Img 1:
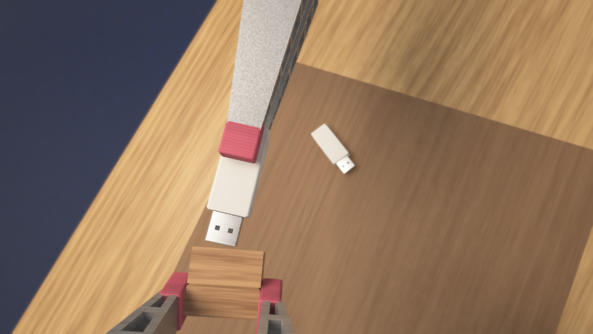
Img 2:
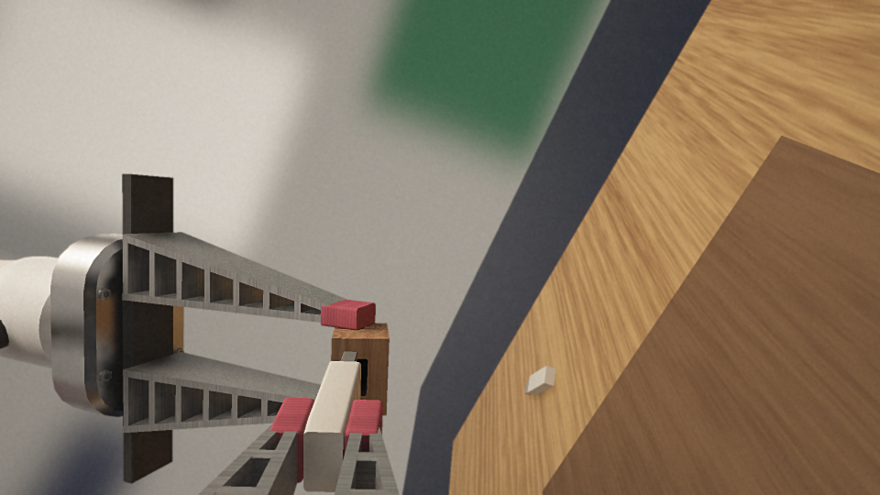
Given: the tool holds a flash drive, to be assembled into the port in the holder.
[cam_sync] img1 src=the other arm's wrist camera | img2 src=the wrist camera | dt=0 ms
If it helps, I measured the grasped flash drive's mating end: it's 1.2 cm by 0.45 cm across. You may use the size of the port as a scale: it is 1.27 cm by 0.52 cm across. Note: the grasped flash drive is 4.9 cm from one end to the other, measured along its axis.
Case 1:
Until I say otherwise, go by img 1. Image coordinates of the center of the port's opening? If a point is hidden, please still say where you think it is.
(231, 250)

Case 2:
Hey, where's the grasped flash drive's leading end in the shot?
(221, 243)

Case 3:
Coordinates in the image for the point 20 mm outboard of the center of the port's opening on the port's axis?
(237, 201)

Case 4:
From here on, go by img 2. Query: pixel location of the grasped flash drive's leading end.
(350, 368)

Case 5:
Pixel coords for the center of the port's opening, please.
(359, 377)

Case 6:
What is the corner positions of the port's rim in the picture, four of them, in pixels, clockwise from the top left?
(352, 358), (367, 358), (366, 395), (350, 395)

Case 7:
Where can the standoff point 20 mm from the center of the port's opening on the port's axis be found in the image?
(358, 400)

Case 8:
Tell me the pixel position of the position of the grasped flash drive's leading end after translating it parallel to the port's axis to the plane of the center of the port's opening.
(350, 366)

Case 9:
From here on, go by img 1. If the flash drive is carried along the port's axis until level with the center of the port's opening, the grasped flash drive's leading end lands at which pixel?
(220, 249)

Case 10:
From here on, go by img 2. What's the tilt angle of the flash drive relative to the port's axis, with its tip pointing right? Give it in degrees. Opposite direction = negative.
5

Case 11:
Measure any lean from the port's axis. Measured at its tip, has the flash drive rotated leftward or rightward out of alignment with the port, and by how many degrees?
Rightward, 5°

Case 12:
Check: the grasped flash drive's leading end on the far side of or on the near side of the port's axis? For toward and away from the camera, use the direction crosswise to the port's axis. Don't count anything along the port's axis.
Near side

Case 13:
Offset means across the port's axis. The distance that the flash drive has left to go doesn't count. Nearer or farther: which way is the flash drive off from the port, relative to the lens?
Nearer

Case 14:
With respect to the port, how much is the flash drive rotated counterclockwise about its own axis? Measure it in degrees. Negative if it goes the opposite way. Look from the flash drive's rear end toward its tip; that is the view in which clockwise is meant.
0

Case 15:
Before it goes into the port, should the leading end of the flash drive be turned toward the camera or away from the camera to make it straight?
away

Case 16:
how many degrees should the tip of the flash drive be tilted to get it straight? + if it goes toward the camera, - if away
-9°

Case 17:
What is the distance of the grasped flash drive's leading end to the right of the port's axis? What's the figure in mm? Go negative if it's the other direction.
-3.3

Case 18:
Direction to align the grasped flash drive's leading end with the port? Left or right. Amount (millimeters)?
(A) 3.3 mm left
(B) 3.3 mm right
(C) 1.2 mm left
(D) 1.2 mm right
B

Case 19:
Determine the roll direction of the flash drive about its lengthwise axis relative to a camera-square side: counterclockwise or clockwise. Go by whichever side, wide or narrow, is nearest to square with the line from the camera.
Counterclockwise

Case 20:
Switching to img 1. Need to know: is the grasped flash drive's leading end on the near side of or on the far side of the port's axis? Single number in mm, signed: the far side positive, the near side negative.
-2.5

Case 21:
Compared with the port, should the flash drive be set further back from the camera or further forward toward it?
Further back
